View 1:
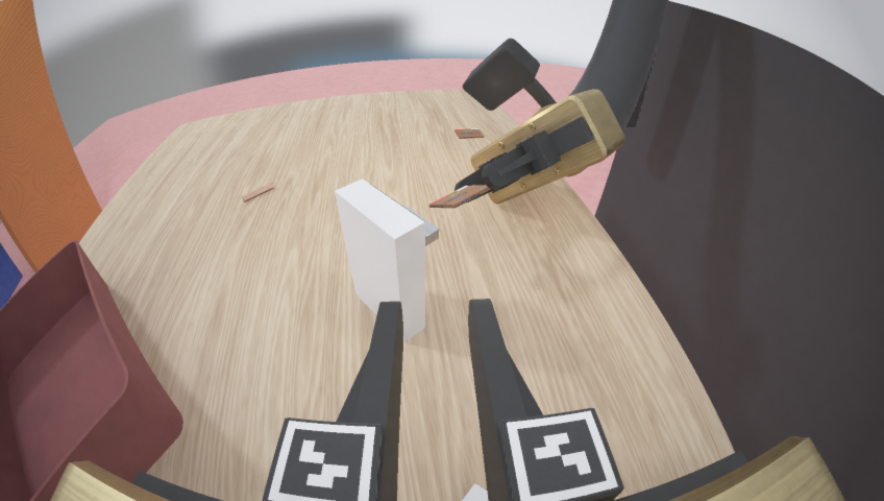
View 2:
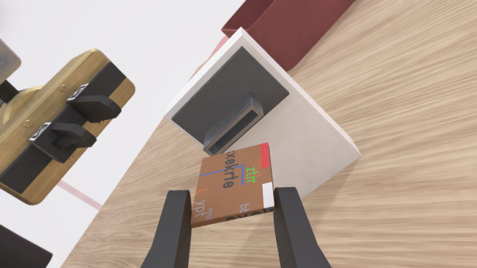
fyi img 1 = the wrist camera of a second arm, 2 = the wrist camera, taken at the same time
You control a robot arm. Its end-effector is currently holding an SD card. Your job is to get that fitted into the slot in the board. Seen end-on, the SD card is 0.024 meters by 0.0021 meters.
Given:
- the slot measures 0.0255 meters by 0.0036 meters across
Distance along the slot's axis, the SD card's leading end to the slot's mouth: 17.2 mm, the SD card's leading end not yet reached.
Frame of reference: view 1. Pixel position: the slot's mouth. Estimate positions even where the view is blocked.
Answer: (420, 221)
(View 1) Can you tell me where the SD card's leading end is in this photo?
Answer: (441, 206)
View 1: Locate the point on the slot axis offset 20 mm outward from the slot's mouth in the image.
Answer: (446, 206)
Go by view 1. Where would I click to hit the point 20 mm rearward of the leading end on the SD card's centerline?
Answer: (465, 193)
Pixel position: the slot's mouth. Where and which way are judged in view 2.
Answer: (232, 133)
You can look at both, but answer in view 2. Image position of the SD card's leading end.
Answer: (235, 152)
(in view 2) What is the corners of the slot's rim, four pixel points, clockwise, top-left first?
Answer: (207, 149), (251, 109), (258, 115), (214, 154)
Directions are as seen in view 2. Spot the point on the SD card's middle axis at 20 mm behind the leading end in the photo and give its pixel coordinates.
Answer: (233, 188)
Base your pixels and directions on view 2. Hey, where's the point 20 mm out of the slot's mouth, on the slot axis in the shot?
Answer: (232, 160)
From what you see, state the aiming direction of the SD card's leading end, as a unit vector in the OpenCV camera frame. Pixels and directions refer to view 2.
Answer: [0.03, -0.50, 0.86]
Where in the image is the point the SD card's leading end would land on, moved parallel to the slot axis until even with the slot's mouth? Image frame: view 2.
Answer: (235, 129)
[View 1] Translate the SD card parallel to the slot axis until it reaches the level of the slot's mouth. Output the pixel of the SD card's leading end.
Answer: (418, 218)
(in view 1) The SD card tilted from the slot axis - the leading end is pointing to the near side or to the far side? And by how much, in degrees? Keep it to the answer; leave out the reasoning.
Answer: 2.0 degrees to the far side
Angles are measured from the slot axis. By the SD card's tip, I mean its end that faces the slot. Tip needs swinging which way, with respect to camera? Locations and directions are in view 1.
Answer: Toward the camera.
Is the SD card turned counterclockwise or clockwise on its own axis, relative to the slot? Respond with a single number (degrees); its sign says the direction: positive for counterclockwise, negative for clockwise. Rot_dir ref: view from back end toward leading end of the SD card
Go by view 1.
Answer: -28.4
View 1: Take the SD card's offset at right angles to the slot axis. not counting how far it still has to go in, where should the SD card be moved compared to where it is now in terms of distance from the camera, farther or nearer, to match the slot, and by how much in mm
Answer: nearer, 1.2 mm
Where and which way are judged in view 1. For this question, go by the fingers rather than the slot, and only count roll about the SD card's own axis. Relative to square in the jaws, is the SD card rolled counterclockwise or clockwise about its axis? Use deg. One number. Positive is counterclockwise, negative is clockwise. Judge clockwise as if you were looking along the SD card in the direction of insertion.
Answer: 16.9
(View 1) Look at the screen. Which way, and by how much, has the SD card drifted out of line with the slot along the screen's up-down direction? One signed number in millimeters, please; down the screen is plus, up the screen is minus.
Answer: -1.7 mm
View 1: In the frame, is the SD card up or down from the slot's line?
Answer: It's up from the line in the frame.
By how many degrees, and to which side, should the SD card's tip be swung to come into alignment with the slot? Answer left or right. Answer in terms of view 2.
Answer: 2.0 degrees, left
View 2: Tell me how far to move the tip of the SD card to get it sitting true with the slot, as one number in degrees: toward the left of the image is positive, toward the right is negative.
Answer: 2.0°
